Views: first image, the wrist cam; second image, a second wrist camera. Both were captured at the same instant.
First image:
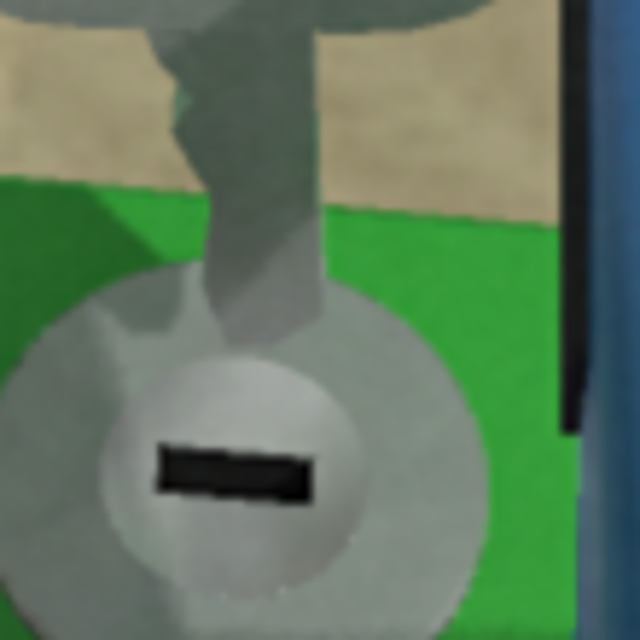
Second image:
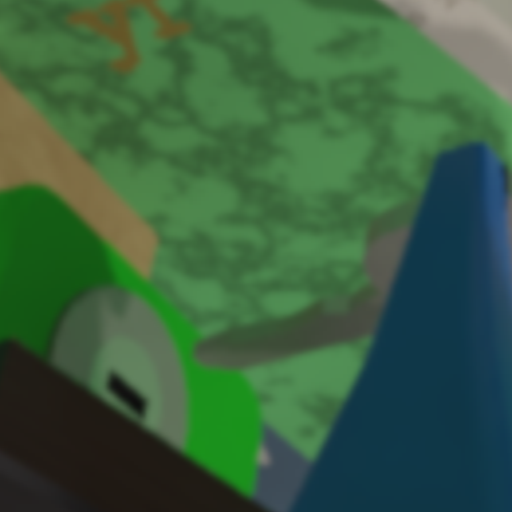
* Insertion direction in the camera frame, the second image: [-0.94, 0.20, 0.27]
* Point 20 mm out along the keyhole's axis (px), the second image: (287, 365)
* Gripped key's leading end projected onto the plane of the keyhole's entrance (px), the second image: (133, 366)
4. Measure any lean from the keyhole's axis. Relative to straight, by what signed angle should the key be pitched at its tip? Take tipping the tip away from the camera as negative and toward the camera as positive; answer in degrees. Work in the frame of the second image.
+5°
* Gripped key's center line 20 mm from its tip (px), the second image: (352, 312)
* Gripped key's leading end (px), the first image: (249, 326)
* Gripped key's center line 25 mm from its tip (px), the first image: (222, 12)
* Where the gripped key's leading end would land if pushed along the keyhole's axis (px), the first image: (238, 410)
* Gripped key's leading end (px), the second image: (199, 354)
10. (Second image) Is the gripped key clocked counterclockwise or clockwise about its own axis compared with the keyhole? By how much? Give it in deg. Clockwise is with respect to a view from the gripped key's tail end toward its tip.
Counterclockwise, 1 degree
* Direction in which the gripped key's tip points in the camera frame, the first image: [0.08, 0.57, 0.82]
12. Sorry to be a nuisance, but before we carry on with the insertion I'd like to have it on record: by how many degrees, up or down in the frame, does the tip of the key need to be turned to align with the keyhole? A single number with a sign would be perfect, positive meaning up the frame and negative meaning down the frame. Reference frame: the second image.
+4°
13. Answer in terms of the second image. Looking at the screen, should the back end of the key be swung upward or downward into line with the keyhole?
downward
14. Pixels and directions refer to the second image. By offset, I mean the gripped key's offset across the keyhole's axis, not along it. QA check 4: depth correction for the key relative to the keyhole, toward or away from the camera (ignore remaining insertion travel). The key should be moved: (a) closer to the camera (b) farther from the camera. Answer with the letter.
a
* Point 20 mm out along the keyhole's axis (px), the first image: (262, 270)
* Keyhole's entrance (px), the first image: (235, 475)
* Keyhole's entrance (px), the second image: (127, 395)
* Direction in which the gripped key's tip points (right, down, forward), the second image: [-0.90, 0.26, 0.34]
